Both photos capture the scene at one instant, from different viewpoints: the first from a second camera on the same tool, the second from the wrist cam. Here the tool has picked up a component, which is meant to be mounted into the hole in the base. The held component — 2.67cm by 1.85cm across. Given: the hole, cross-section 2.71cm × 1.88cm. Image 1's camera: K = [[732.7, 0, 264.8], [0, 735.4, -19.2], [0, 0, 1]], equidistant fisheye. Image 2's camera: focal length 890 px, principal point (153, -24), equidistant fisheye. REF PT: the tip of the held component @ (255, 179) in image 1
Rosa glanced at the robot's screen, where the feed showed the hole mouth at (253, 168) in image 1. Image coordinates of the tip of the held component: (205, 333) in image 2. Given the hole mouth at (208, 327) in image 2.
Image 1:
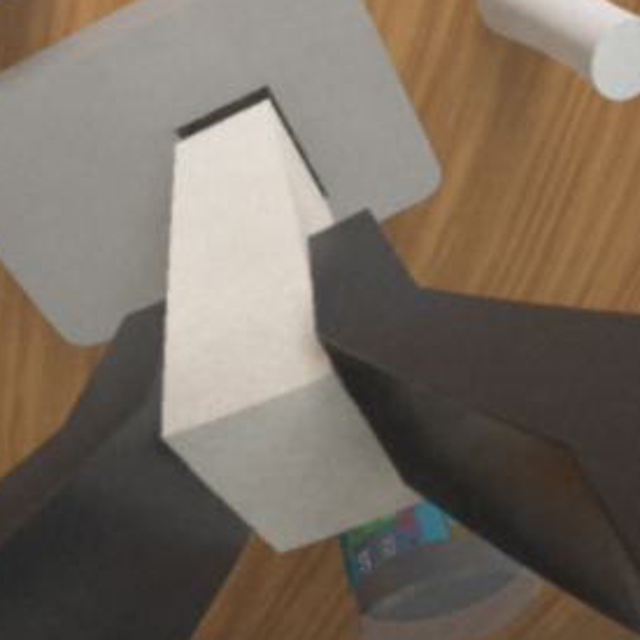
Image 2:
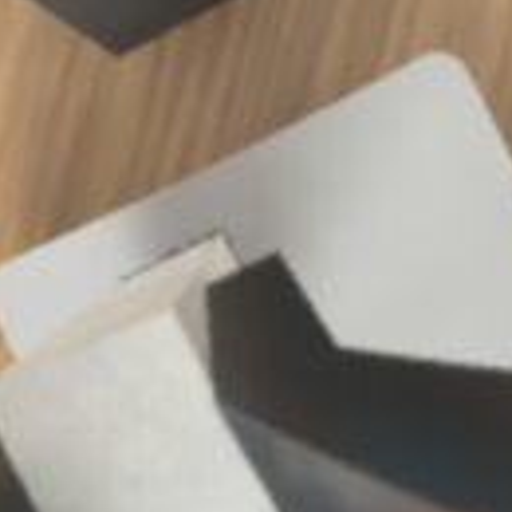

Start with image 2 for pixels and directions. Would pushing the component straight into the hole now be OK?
Yes. It's lined up and straight, so push it straight in.
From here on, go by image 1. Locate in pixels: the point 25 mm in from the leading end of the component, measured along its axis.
(267, 257)
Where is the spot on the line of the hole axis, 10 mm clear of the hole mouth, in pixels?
(257, 194)
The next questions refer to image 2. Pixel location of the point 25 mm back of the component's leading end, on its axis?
(190, 370)
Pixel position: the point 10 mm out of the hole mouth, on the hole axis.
(203, 339)
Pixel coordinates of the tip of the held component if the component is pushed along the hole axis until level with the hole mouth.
(207, 327)
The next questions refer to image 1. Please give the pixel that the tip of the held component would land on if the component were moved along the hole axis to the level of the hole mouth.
(253, 167)
